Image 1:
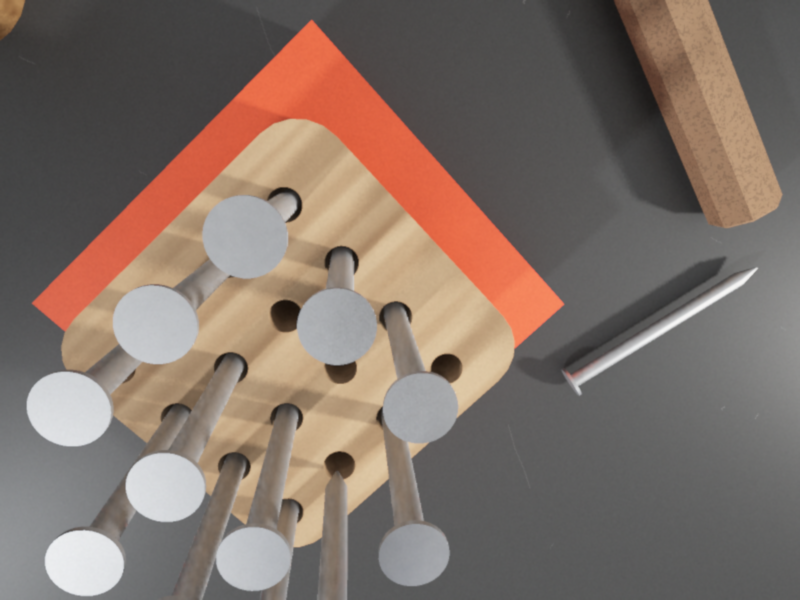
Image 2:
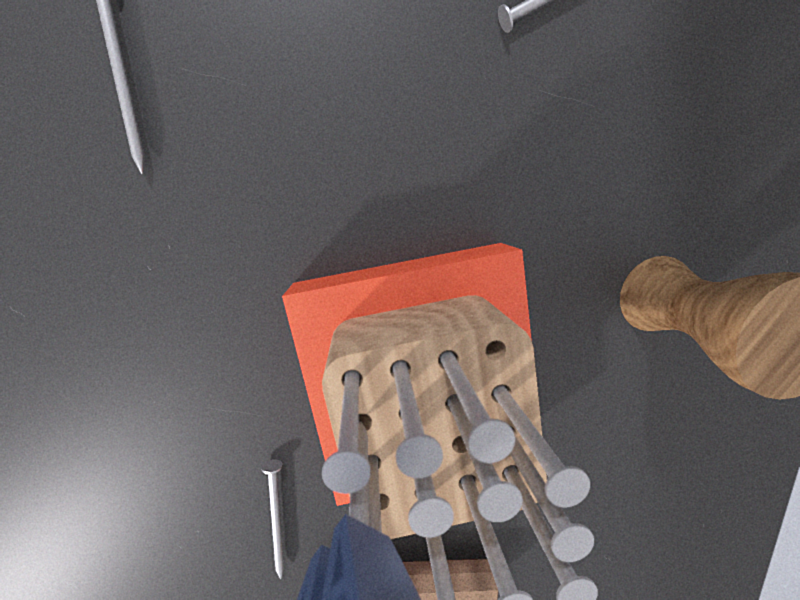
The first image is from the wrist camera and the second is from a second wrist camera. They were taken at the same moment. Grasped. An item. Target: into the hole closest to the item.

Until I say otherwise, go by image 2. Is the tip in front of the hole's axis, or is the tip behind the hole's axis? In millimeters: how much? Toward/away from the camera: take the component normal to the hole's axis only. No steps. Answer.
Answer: in front, 1 mm
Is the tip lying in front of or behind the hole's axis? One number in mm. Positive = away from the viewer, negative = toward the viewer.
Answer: -1
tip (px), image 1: [337, 472]
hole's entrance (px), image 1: [339, 465]
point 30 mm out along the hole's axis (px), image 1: [336, 546]
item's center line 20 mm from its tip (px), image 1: [335, 523]
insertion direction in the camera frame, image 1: [-0.09, -0.24, 0.97]
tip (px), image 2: [360, 422]
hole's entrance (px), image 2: [362, 422]
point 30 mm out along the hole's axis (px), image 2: [361, 479]
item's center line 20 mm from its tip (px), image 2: [359, 457]
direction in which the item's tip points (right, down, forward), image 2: [-0.08, -0.24, 0.97]
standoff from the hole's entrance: 1 mm
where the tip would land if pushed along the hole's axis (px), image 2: [360, 420]
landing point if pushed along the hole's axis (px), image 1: [337, 469]
